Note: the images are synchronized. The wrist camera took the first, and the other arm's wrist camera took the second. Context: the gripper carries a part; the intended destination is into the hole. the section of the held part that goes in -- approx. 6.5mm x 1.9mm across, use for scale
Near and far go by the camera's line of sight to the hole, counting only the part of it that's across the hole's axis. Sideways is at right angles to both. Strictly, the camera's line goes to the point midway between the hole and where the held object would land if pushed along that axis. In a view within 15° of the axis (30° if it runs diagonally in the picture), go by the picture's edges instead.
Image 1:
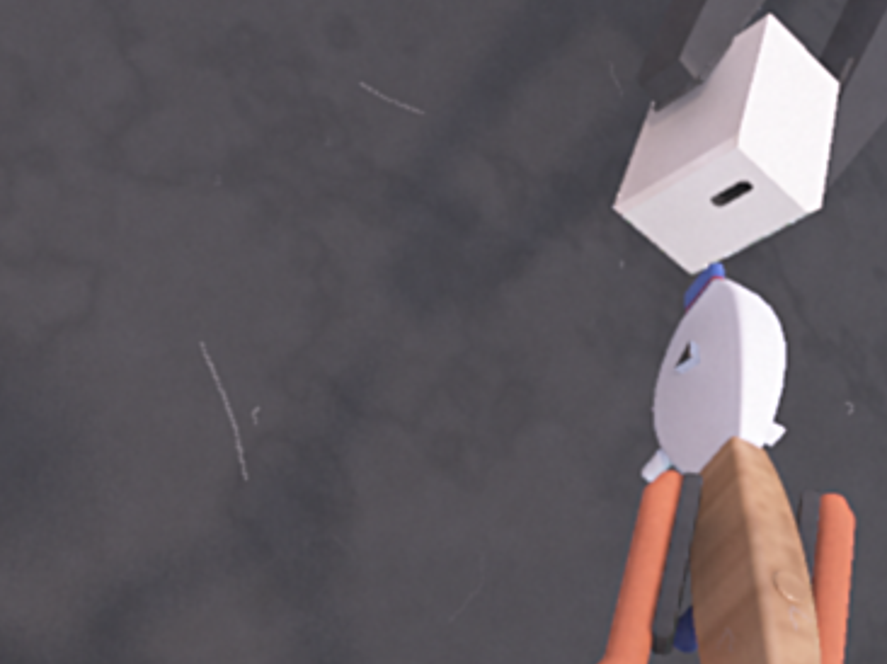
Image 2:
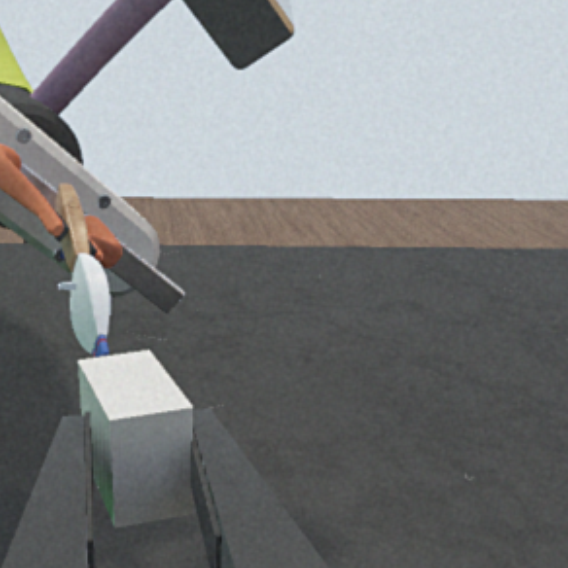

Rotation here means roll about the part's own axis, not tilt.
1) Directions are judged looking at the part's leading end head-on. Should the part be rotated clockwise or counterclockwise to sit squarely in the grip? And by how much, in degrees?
clockwise, 29°
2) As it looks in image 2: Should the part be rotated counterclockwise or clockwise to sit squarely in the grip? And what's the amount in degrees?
clockwise, 29°
